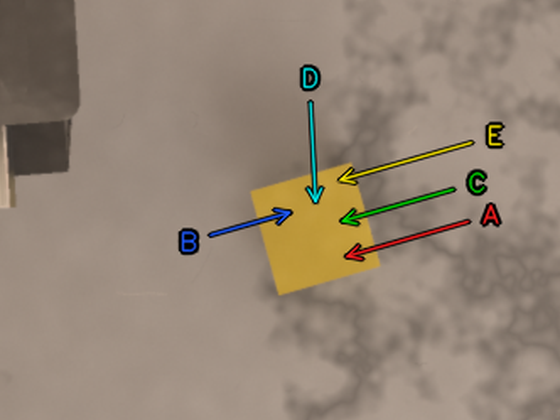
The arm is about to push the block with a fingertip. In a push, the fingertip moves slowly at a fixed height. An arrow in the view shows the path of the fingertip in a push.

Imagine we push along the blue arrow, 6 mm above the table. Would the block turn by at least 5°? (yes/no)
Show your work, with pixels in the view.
The push goes from (210, 235) to (289, 212).
In the view, it goes mostly right.
The center of mass is at (317, 228).
The push's line passes above the center of mass.
Pushing right, above the center of mass, turns it clockwise.
Answer: yes
